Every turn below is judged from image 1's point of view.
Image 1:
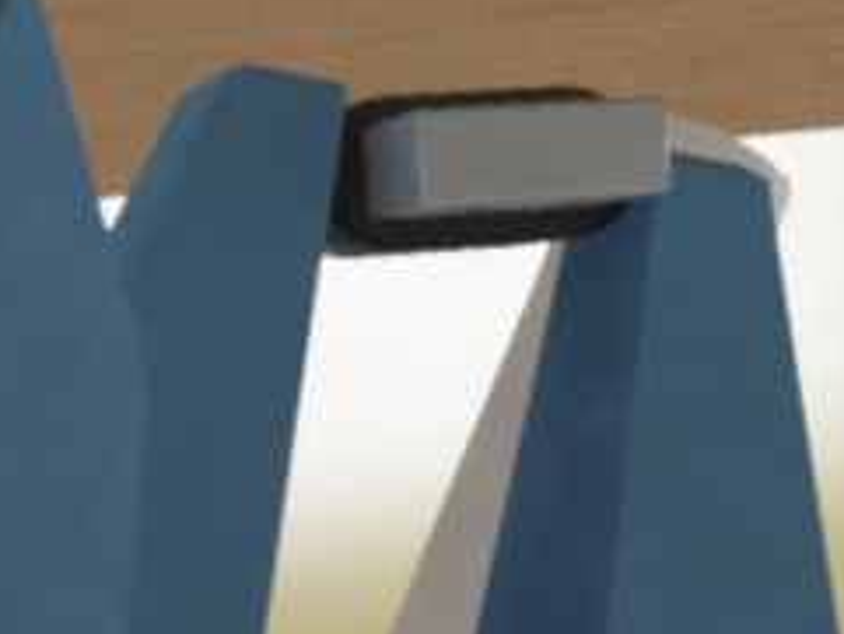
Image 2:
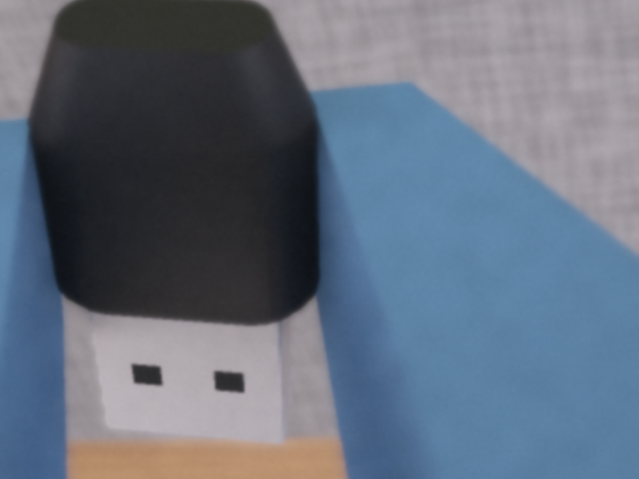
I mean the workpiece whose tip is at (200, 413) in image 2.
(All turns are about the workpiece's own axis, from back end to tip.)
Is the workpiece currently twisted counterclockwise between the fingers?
Yes
